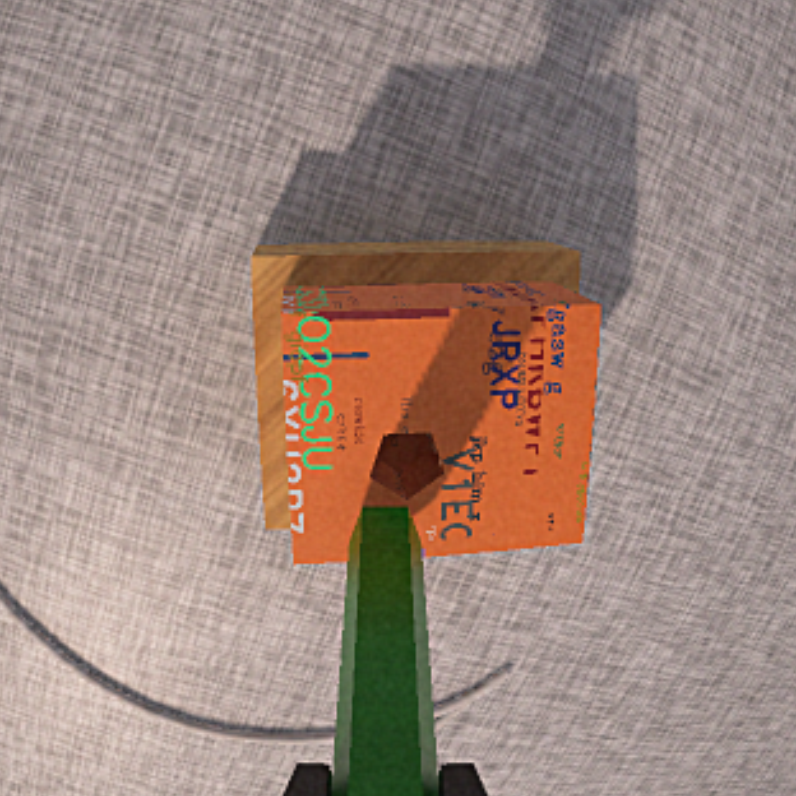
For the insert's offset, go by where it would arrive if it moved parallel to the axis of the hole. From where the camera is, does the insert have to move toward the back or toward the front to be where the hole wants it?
front

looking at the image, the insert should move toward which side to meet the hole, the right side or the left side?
the right side

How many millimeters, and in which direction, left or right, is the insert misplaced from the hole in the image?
9.4 mm, left

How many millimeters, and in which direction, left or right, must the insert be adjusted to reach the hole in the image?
9.4 mm, right

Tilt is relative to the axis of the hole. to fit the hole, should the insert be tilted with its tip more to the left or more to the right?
left

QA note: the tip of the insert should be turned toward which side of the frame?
Left

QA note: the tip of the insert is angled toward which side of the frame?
Right

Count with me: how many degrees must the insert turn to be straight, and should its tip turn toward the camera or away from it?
3.7 degrees, away from the camera.
